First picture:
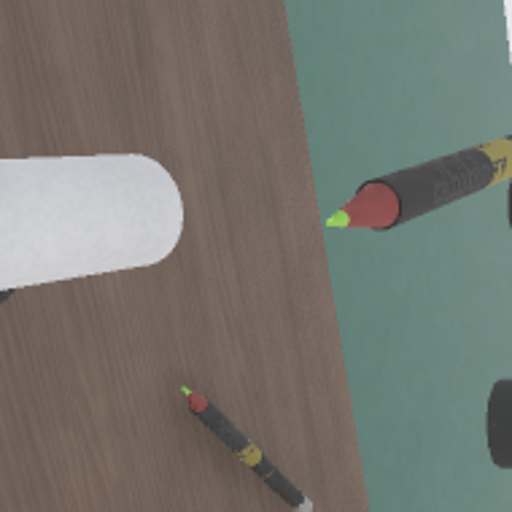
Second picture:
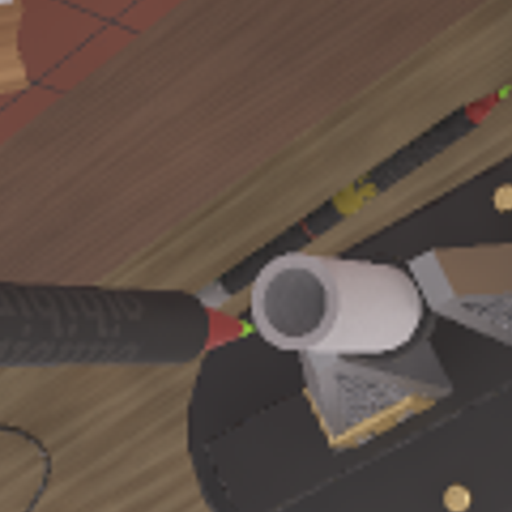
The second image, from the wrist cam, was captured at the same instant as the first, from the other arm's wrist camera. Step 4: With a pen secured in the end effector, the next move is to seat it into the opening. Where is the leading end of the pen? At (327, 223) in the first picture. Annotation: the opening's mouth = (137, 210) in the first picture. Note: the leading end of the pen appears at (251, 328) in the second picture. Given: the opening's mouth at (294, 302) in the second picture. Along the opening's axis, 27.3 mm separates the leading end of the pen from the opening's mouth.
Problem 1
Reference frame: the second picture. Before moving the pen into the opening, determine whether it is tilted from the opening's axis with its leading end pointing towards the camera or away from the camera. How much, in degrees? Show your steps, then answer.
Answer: If it were straight, the pen would be seen about 25° from end-on
It's seen about 32° from end-on
Its tail end leans 32 - 25 = 7° away from the camera, so its leading end points towards the camera
Answer: towards, 7 degrees
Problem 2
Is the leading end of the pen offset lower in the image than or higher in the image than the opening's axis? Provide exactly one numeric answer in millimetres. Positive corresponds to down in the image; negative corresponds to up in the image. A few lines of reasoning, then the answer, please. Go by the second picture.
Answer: Leading end at (251, 328), opening at (294, 302)
Gap along the axis ≈ 27.3 mm
Pushed straight in, it lands at (343, 331)
Its miss has a component of 26.8 px down in the image
Scale that way ≈ 7.81 px/mm
Offset = 26.8 / 7.81 = 3.4 mm
Answer: +3.4
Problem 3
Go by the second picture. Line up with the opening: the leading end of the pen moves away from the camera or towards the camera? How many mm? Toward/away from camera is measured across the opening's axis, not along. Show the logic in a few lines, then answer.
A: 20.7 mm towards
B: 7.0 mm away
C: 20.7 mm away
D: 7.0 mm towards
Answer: The second picture: leading end at (251, 328), opening at (294, 302)
The first picture: leading end at (327, 223), opening at (137, 210)
Let g be the gap along the axis, d the offset away from the second picture's camera, and s the offset downward in the second picture
s ≈ 3.4 mm
In the second picture it looks 4.7 mm out along the axis: 0.41 g + 0.91 d - 0.02 s = 4.7
In the first picture it looks 23.1 mm out along the axis: 0.68 g - 0.34 d + 0.65 s = 23.1
Solving: g = 27.2 mm, d = -7.0 mm
Answer: B
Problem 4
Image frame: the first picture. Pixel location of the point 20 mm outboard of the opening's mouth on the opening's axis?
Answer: (250, 198)
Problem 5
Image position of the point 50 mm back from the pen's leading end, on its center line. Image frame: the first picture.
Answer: (472, 170)
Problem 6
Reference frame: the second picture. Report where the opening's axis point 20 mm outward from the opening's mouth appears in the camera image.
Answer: (226, 297)
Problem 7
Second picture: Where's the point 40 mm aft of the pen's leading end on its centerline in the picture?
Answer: (22, 324)
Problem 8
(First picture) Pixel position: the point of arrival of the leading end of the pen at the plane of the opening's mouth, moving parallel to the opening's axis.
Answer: (188, 245)
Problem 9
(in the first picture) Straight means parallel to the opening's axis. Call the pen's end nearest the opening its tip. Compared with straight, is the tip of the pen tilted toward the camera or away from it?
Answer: The tip is tilted 2° toward the camera.
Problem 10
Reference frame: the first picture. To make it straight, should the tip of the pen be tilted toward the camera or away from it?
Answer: The tip should be tilted 2° away from the camera.
